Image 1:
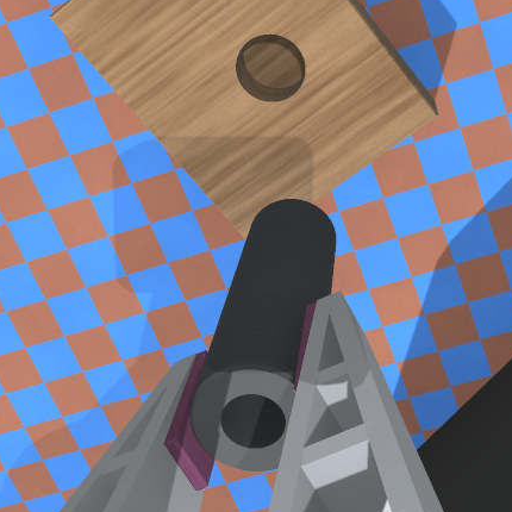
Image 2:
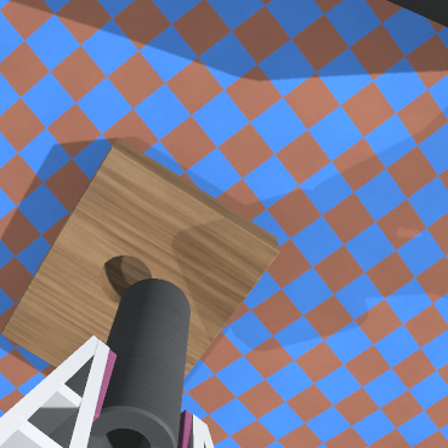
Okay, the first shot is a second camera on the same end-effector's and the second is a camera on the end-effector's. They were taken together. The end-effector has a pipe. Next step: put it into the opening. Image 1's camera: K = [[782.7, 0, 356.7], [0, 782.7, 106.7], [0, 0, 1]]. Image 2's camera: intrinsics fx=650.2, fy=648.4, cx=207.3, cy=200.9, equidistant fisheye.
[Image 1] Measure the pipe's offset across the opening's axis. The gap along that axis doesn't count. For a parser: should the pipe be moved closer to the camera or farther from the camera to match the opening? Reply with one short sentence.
It should be moved closer to the camera.

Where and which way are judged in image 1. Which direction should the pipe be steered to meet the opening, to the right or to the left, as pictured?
It should be steered to the left.
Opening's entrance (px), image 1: (270, 68)
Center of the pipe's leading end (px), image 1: (292, 238)
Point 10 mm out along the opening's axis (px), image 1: (266, 77)
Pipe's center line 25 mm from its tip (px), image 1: (280, 293)
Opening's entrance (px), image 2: (125, 280)
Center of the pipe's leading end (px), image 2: (154, 311)
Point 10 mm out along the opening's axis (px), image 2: (122, 291)
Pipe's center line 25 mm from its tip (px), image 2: (145, 354)
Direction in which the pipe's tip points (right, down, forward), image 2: [0.02, -0.29, 0.96]
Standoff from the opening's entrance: 6.72 cm
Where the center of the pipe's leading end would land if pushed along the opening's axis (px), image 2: (171, 233)
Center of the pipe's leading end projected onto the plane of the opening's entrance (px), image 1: (313, 142)
